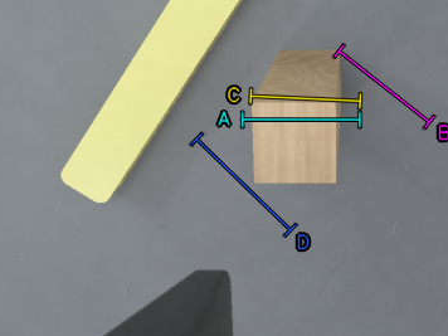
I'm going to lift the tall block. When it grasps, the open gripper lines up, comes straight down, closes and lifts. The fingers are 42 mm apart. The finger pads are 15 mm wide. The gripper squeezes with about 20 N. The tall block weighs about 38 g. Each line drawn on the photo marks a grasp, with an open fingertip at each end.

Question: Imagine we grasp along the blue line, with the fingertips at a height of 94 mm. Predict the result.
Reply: The fingers miss it, and close on air.
